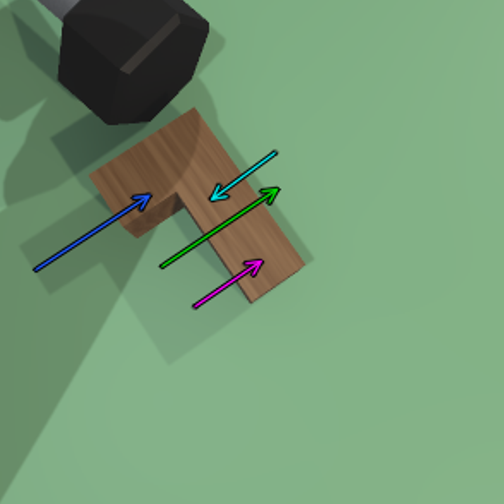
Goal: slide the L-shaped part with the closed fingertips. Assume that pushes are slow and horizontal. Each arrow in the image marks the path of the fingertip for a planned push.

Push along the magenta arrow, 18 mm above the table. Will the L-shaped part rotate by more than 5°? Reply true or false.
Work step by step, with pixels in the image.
The push goes from (194, 306) to (260, 261).
In the image, it goes mostly right.
The center of mass is at (202, 205).
The push's line passes below the center of mass.
Pushing right, below the center of mass, turns it counterclockwise.
Answer: true
